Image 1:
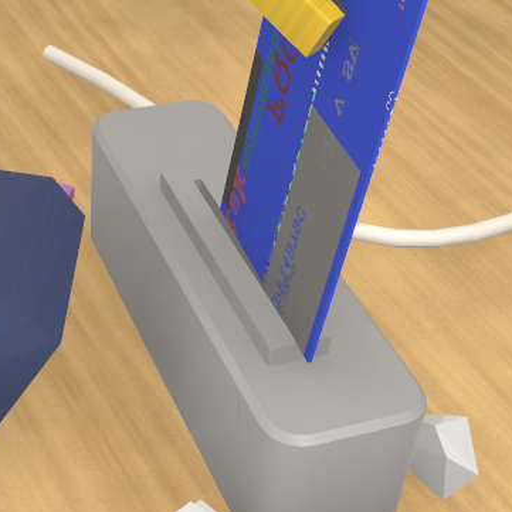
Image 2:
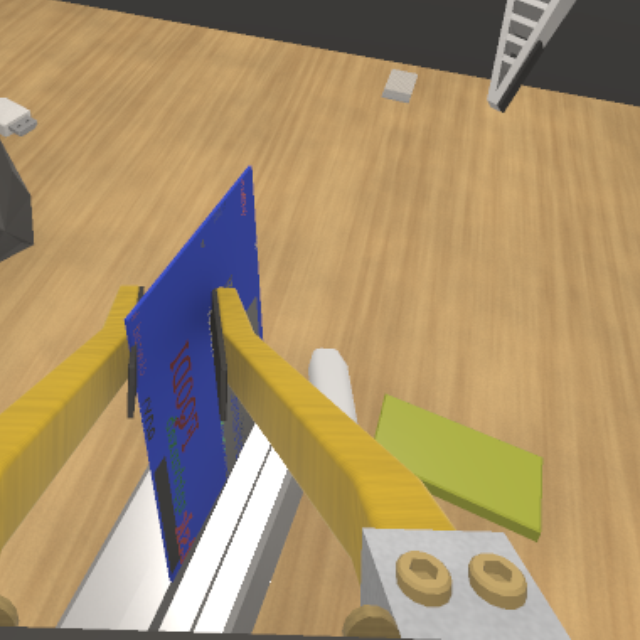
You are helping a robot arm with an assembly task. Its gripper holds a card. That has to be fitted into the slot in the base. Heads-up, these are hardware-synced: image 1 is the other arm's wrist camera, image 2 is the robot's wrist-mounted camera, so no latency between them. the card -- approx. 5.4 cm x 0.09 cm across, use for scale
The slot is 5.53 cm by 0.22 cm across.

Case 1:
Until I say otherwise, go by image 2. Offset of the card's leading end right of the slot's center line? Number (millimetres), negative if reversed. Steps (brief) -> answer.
Leading end at (223, 481), slot at (200, 530)
Gap along the axis ≈ 0.5 mm
Pushed straight in, it lands at (223, 482)
Its miss has a component of 22.7 px right
Scale that way ≈ 3.8 px/mm
Offset = 22.7 / 3.8 = 6.0 mm
=> +6.0
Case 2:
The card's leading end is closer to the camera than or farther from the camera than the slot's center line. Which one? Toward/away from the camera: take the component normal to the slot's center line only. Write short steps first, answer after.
Image 2: leading end at (223, 481), slot at (200, 530)
Image 1: leading end at (262, 280), slot at (240, 246)
Let g be the gap along the axis, d the offset away from image 2's camera, and s the offset to the right in image 2
s ≈ 6.0 mm
In image 2 it looks 10.7 mm out along the axis: 0.44 g + 0.9 d - 0.03 s = 10.7
In image 1 it looks -6.8 mm out along the axis: 0.8 g - 0.37 d - 0.48 s = -6.8
Solving: g = 0.6 mm, d = 11.8 mm
=> farther
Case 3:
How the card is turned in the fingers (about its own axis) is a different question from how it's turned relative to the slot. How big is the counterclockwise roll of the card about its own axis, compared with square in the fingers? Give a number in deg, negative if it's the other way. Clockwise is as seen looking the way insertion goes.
-31
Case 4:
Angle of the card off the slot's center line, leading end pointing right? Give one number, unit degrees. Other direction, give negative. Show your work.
Leading end at (223, 481)
50 mm back along its center line: (209, 349)
If it were straight, that would be at (227, 360)
The difference has a component of 18.0 px left
At about 4.18 px/mm, that's 18.0 / 4.18 = 4.3 mm
Its upper end leans asin(4.3 / 50) = 5° that way, so its leading end points right
=> +5
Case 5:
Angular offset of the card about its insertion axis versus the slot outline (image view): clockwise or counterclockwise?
clockwise
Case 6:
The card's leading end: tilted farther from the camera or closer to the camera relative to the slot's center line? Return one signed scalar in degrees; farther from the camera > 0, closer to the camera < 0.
-3
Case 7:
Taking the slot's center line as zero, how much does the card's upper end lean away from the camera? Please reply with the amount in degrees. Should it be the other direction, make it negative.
+3
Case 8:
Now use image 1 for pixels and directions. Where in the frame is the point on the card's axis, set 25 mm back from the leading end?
(287, 185)
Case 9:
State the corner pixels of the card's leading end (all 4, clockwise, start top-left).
(221, 212), (225, 212), (308, 358), (304, 359)
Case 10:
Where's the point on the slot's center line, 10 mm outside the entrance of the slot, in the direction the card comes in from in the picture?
(244, 210)
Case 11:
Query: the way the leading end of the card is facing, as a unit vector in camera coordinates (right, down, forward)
[-0.16, 0.72, 0.67]
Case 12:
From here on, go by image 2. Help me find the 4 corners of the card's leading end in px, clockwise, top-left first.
(262, 404), (265, 405), (175, 577), (172, 575)
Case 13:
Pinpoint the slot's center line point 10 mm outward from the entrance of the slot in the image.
(200, 508)
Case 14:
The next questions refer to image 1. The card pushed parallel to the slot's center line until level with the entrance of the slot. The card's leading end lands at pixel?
(262, 282)
